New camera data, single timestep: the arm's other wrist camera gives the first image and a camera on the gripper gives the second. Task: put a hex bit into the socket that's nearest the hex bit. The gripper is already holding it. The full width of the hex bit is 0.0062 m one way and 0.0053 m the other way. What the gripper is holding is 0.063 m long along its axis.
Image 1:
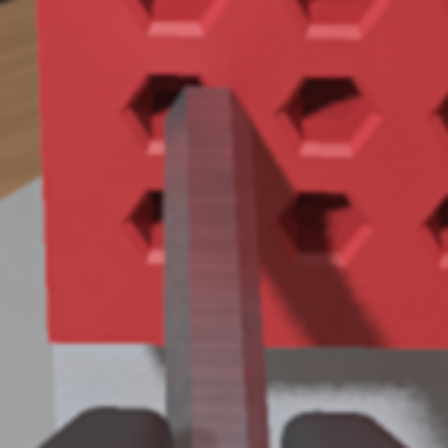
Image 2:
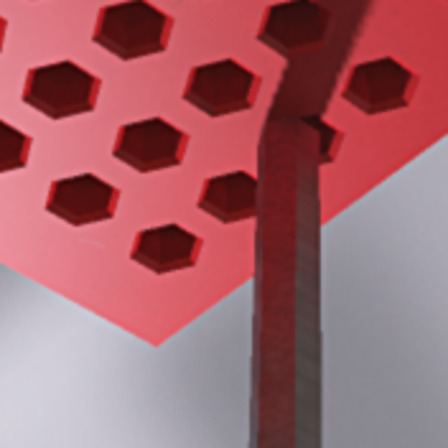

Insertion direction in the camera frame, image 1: [-0.01, -0.64, 0.77]
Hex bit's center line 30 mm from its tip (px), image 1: (214, 352)
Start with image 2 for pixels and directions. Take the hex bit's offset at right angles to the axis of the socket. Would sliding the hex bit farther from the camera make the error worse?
No
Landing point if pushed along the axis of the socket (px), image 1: (206, 114)
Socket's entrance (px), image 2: (305, 142)
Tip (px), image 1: (206, 116)
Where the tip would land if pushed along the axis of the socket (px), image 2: (288, 131)
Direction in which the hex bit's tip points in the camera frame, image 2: [0.00, -0.61, 0.79]
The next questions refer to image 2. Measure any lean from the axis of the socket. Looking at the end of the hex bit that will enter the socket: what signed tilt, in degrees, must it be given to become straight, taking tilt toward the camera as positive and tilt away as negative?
-3°
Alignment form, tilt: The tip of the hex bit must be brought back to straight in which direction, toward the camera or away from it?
The tip must be brought back 3° away from the camera.
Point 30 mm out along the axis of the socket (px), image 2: (331, 412)
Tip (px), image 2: (288, 134)
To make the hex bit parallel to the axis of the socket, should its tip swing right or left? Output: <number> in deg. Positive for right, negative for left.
-4
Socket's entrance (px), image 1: (174, 114)
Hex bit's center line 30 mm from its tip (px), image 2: (285, 417)
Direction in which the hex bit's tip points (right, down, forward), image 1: [-0.02, -0.57, 0.82]
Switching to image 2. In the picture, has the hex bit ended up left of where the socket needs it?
Yes
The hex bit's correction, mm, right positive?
1.6 mm
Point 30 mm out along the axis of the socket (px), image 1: (170, 383)
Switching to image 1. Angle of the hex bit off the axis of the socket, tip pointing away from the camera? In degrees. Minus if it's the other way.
5
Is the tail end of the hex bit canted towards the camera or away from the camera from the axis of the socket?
Towards
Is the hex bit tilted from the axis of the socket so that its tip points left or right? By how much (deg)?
Left, 1°
